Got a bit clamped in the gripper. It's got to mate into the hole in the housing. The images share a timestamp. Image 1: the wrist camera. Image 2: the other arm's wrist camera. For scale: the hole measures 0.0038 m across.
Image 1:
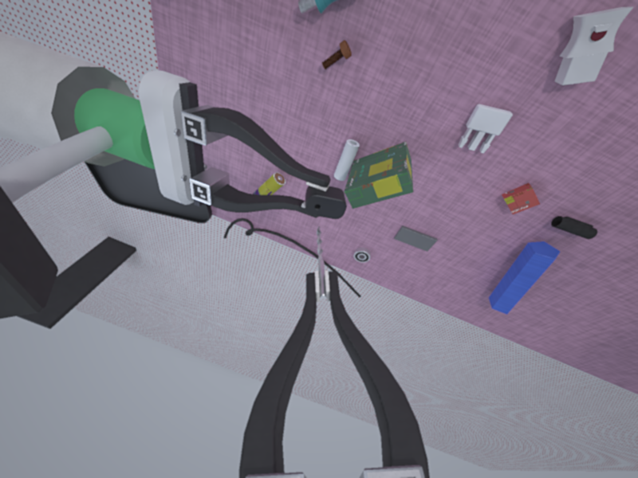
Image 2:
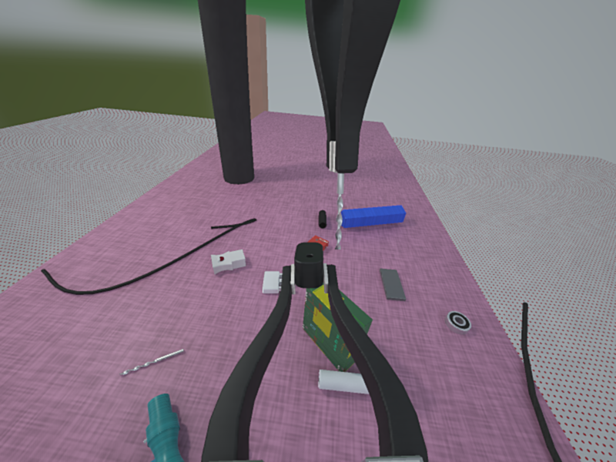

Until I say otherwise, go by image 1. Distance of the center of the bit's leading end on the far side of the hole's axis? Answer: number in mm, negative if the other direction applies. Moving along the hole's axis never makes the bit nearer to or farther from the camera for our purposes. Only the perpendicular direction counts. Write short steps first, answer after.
Image 1: leading end at [318, 228], hole at [317, 207]
Image 2: leading end at [337, 249], hole at [309, 255]
Let g be the gap along the axis, d the offset away from image 1's camera, and s the offset to the right in image 1
s ≈ 0.0 mm
In image 1 it looks 14.9 mm out along the axis: 0.57 g + 0.82 d = 14.9
In image 2 it looks 3.7 mm out along the axis: 0.89 g + 0.12 d + 0.44 s = 3.7
Solving: g = 1.9 mm, d = 16.9 mm
=> 16.9
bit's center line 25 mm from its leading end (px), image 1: [320, 253]
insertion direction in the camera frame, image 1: [-0.04, -0.67, 0.75]
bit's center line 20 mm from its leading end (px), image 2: [339, 215]
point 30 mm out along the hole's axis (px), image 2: [309, 203]
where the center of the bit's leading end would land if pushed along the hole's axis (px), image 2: [337, 251]
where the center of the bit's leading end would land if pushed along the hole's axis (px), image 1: [318, 226]
